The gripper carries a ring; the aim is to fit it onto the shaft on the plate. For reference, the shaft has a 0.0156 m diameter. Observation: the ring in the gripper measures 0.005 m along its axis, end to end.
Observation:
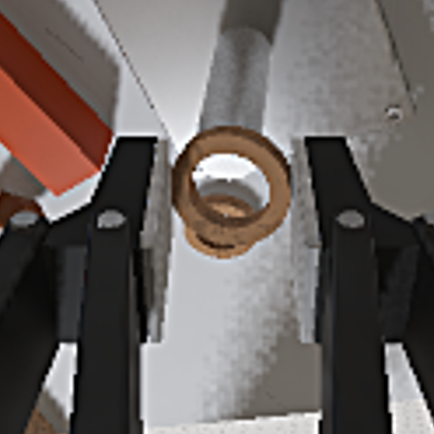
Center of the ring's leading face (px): (233, 181)
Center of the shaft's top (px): (226, 153)
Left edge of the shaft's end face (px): (193, 148)
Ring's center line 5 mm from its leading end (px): (229, 191)
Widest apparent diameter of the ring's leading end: 121 px
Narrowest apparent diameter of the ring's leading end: 105 px
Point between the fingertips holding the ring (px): (231, 183)
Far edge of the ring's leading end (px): (224, 231)
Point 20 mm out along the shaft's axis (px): (217, 211)
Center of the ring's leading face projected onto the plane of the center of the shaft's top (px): (238, 148)
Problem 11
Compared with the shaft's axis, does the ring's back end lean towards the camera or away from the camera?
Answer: Towards
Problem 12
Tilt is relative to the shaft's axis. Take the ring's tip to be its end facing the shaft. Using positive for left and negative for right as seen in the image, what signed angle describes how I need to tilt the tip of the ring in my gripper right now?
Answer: 8°
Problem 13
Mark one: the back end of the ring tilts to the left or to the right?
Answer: left
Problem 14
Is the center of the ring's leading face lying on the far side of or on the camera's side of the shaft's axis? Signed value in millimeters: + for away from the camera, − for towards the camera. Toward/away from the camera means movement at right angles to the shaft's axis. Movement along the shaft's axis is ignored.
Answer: -1.9
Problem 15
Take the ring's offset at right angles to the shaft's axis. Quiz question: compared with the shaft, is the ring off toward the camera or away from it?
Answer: Toward it
